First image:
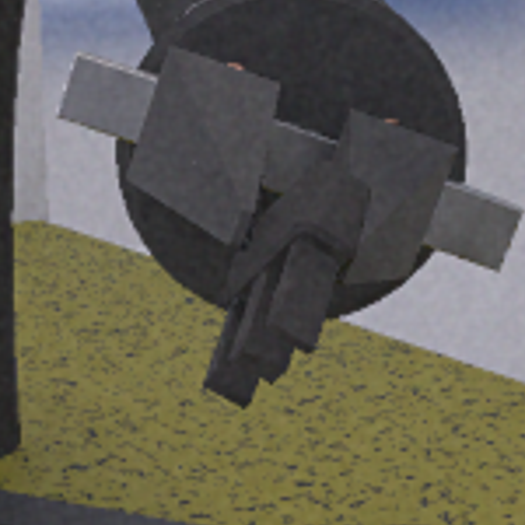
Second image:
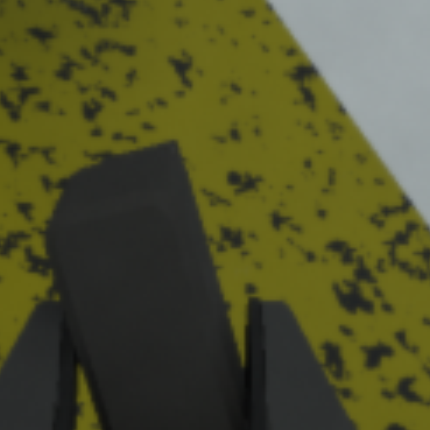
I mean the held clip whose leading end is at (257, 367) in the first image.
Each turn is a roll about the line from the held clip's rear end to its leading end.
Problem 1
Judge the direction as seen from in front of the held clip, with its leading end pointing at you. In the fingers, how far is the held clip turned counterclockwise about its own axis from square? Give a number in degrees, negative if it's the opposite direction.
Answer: -15.6
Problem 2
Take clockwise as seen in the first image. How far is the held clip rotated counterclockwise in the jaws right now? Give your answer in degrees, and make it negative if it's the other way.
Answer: -15.6
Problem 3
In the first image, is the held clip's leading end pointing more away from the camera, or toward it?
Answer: Toward
